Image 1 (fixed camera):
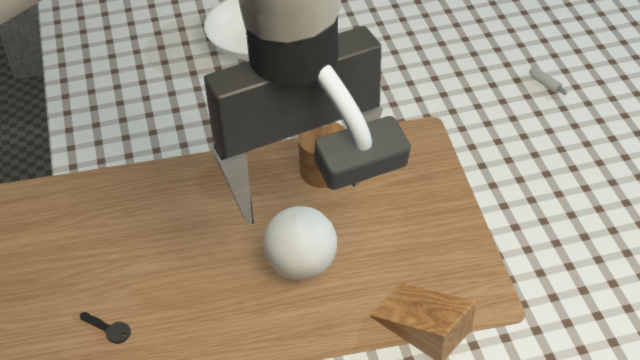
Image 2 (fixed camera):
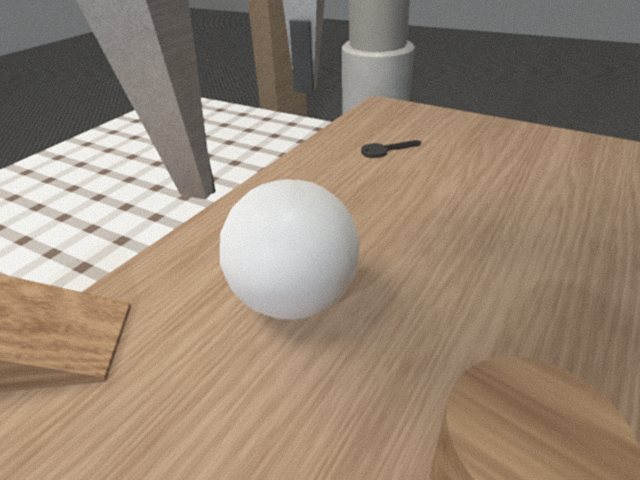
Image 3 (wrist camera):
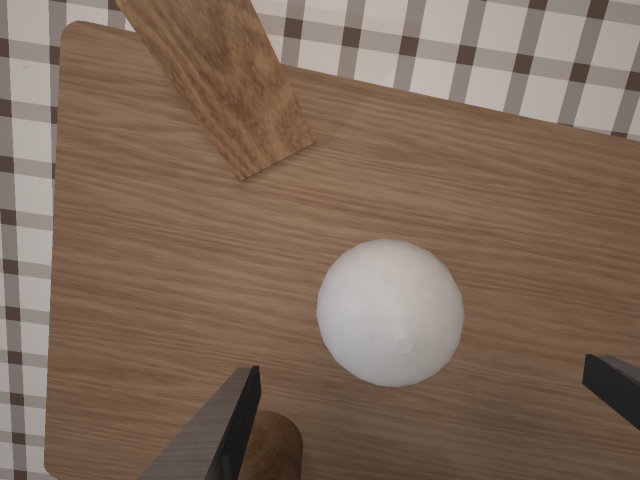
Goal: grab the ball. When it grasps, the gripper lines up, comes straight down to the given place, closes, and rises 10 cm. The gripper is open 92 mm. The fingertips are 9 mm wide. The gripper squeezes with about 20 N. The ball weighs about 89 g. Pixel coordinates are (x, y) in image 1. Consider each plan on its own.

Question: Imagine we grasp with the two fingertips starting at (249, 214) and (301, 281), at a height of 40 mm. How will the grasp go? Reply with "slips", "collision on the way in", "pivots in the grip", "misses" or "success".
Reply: slips

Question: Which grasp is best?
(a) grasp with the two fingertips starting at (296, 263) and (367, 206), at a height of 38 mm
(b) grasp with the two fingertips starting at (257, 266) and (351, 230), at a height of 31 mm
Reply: (b)

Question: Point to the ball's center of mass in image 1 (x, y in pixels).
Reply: (300, 242)
